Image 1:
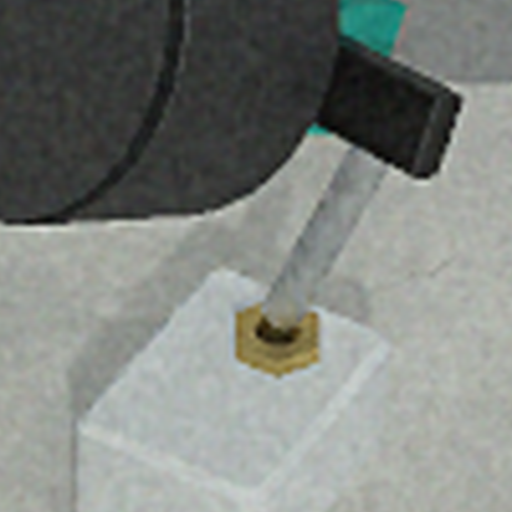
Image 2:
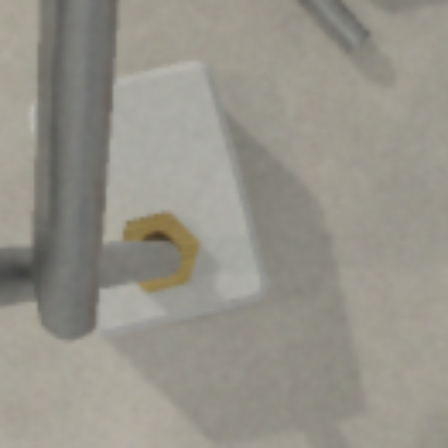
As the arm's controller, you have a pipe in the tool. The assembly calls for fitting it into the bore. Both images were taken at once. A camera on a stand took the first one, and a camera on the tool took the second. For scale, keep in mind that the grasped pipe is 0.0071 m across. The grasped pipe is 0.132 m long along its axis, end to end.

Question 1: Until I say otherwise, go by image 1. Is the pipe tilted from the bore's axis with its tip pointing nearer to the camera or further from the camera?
Further

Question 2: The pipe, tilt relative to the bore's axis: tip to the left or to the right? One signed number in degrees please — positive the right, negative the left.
-15

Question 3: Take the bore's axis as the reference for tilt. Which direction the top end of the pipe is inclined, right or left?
It is inclined to the right.
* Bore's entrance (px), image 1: (277, 329)
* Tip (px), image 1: (282, 311)
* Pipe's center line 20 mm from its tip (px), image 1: (318, 246)
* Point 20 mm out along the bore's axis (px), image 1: (283, 240)
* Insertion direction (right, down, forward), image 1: [0.02, 0.76, 0.65]
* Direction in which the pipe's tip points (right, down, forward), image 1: [-0.21, 0.55, 0.81]
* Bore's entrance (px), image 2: (158, 252)
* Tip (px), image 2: (161, 259)
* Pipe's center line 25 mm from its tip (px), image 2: (126, 262)
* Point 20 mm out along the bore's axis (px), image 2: (171, 254)
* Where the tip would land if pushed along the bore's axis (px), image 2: (160, 258)
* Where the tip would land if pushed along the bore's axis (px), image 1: (281, 325)

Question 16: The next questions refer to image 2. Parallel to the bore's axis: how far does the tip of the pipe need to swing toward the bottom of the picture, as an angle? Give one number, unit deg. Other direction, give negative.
1
